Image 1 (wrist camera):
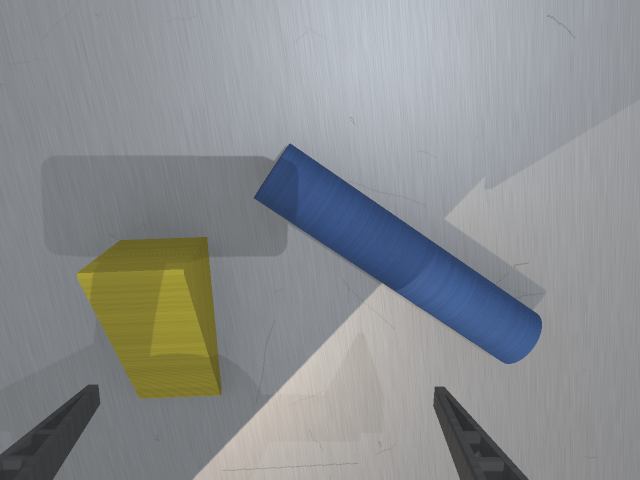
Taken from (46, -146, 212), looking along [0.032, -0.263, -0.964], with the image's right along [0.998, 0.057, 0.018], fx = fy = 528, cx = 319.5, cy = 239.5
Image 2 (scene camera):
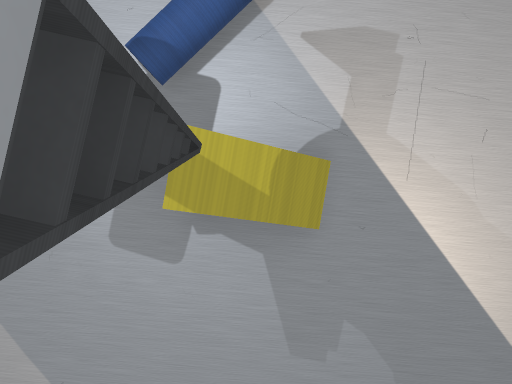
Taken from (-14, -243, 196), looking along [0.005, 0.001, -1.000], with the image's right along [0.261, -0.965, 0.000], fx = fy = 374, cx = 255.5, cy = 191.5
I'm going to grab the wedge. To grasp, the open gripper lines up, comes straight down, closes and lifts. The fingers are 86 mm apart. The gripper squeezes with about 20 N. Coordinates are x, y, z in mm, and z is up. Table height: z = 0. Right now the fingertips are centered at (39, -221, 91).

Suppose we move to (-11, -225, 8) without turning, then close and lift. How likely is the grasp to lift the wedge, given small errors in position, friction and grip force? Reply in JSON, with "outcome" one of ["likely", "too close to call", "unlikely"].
{"outcome": "likely"}

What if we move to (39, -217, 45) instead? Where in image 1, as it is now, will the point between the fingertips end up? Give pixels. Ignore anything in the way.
(278, 311)

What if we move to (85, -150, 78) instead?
(468, 125)

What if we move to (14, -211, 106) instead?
(155, 390)

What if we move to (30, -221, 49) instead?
(250, 328)

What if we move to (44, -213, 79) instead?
(290, 348)

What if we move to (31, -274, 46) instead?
(251, 455)
